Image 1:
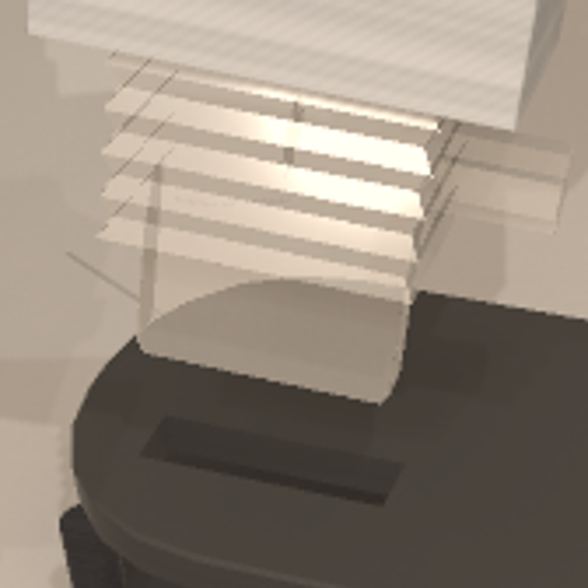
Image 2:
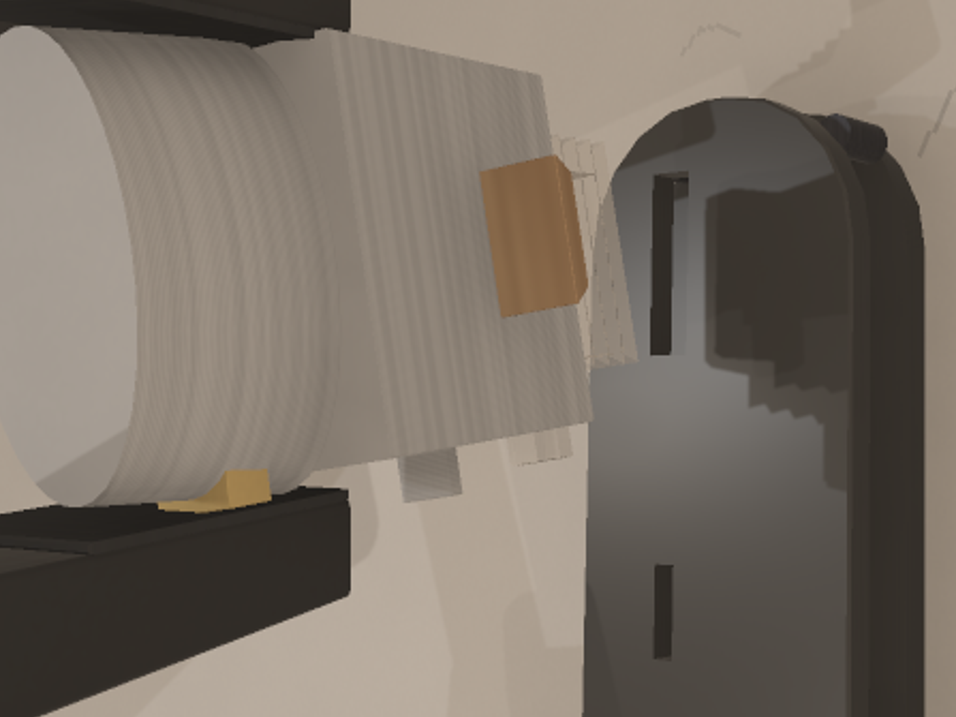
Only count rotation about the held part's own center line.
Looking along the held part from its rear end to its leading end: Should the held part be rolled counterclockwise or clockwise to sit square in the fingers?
clockwise
